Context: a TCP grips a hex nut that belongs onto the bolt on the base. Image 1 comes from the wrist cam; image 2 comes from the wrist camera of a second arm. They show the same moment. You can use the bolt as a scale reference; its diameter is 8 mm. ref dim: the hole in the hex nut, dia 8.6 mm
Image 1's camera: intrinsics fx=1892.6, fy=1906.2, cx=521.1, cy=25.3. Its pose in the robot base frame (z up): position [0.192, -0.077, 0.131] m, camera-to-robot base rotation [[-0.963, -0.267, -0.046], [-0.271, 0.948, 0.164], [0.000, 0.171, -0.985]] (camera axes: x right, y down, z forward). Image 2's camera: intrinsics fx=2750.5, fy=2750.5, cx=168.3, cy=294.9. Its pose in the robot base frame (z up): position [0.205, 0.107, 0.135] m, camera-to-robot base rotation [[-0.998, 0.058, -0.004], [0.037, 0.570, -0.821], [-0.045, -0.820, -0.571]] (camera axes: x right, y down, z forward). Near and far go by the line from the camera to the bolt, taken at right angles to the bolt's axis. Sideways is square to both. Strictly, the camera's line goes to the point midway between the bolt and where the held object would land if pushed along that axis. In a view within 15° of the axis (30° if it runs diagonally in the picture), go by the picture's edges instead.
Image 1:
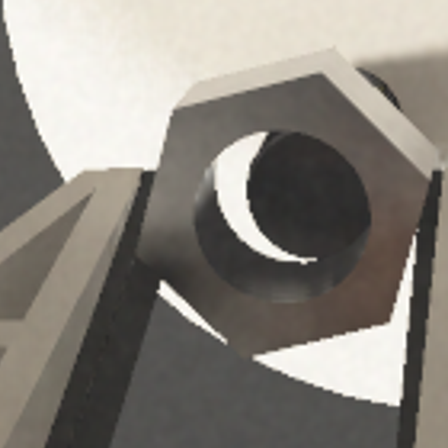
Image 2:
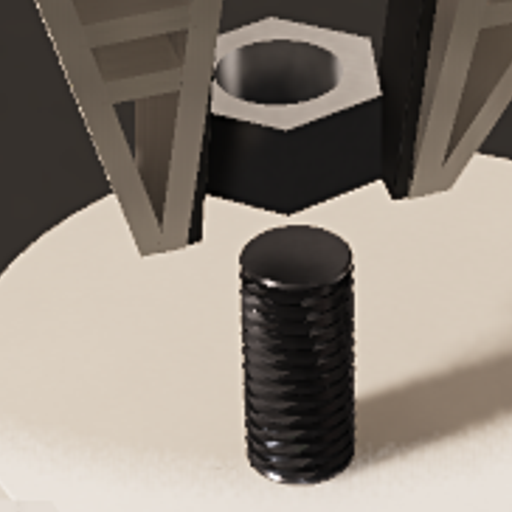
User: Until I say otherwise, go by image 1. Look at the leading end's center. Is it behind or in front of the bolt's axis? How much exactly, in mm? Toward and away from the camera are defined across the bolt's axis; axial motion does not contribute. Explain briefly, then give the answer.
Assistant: Image 1: leading end at (298, 181), bolt at (315, 193)
Image 2: leading end at (280, 159), bolt at (296, 254)
Let g be the gap along the axis, d the offset away from image 1's camera, and s the offset to the right in image 1
s ≈ -1.1 mm
In image 1 it looks -0.2 mm out along the axis: 0.28 g + 0.96 d + 0.02 s = -0.2
In image 2 it looks 6.4 mm out along the axis: 0.83 g - 0.56 d - 0.05 s = 6.4
Solving: g = 6.3 mm, d = -2.0 mm
=> In front, 2.0 mm
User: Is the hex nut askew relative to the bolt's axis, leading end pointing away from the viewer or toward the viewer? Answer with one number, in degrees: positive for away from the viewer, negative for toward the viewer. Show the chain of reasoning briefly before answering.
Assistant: Leading end at (298, 181)
10 mm back along its center line: (273, 236)
If it were straight, that would be at (273, 236)
The difference has a component of 0.0 px toward the viewer
At about 20.77 px/mm, that's 0.0 / 20.77 = 0.0 mm
Its tail end leans asin(0.0 / 10) = 0° that way
=> 0
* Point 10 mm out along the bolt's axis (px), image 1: (293, 245)
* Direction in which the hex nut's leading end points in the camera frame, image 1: [0.00, -0.17, 0.99]
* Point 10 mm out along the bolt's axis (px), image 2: (293, 128)
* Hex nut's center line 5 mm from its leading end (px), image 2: (279, 95)
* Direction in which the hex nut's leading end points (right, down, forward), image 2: [0.05, 0.82, 0.57]
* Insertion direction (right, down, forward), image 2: [0.05, 0.82, 0.57]
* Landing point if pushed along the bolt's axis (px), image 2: (282, 237)
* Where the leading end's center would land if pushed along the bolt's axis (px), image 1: (311, 152)
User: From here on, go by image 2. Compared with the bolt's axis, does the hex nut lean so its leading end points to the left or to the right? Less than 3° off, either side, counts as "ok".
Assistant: ok
